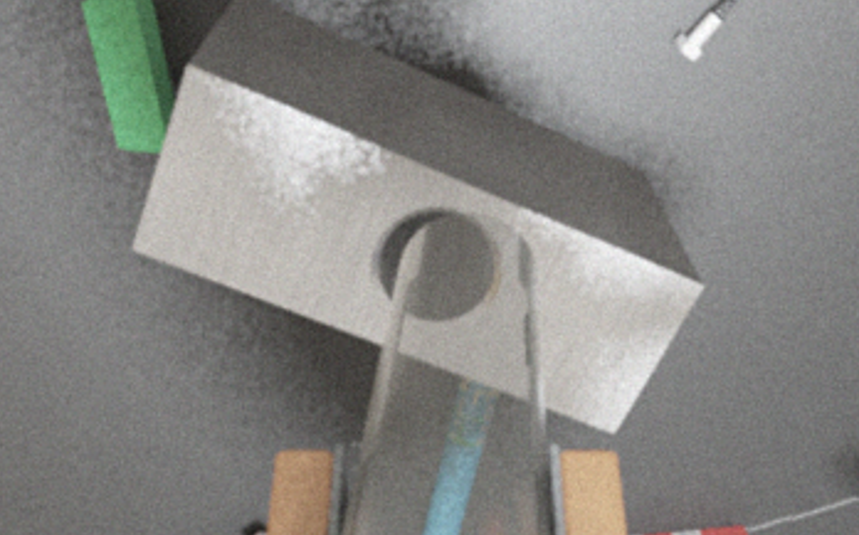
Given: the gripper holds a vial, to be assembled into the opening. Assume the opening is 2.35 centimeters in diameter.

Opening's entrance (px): [436, 271]
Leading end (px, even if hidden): [468, 276]
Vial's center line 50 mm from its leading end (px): [455, 436]
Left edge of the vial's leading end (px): [406, 279]
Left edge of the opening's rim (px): [378, 275]
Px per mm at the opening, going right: 5.0
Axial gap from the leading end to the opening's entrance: 39.1 mm
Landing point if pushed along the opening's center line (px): [460, 195]
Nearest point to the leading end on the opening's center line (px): [440, 362]
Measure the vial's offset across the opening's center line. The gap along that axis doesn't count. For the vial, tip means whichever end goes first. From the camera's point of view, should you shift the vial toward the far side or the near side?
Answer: The far side
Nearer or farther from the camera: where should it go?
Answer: farther
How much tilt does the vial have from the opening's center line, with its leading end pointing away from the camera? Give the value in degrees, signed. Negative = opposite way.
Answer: 0
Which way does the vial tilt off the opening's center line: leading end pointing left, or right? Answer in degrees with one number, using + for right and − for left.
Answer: 4
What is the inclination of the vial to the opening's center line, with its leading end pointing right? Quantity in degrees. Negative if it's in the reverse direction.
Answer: 4
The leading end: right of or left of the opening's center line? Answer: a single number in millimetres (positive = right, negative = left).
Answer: 5.6
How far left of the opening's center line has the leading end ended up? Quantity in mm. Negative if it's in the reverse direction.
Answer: -5.6
